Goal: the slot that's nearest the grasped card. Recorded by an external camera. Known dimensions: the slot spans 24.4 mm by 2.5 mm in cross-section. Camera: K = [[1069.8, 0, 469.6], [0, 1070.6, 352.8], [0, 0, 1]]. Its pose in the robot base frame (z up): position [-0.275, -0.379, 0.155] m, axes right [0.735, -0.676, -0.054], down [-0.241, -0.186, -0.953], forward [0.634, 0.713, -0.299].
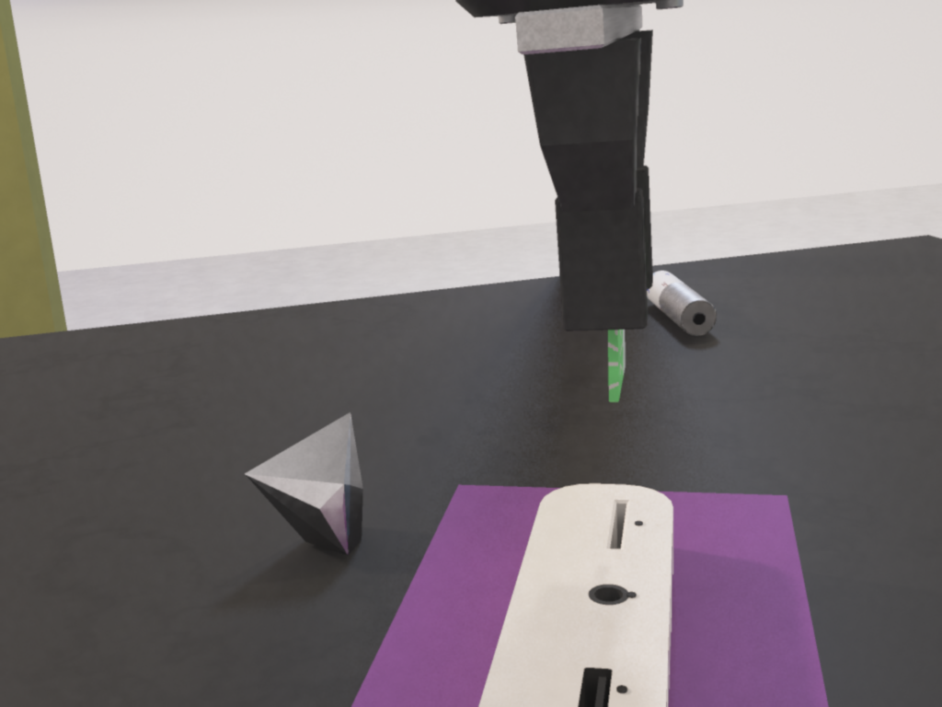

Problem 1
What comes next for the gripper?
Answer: It's lined up and straight, so push it straight in.
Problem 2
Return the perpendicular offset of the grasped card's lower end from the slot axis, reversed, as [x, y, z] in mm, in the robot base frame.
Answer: [-0.1, 0.1, 0.0]
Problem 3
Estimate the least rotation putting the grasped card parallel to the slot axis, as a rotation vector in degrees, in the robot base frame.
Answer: [0, 0, 0]
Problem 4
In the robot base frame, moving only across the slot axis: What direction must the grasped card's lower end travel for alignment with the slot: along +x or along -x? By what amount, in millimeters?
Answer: 0 mm
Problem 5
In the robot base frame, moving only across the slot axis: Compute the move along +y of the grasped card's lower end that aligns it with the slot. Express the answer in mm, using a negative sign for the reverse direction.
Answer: 0
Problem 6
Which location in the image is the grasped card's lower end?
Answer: (617, 383)
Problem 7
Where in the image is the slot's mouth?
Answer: (618, 523)
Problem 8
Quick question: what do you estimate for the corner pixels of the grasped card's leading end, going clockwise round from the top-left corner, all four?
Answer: (616, 367), (625, 367), (618, 402), (609, 401)
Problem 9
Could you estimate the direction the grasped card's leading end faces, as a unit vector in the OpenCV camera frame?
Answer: [0.05, 0.95, 0.30]
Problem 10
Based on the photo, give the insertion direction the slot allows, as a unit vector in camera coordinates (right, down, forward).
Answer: [0.05, 0.95, 0.30]
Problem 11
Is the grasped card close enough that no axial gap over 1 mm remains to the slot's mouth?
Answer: no
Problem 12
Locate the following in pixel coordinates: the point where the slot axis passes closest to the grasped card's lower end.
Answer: (616, 383)
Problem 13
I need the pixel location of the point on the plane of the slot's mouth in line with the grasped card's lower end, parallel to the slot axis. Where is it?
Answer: (619, 523)
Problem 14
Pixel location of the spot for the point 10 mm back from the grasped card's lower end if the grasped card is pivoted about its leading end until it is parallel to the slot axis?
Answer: (616, 341)
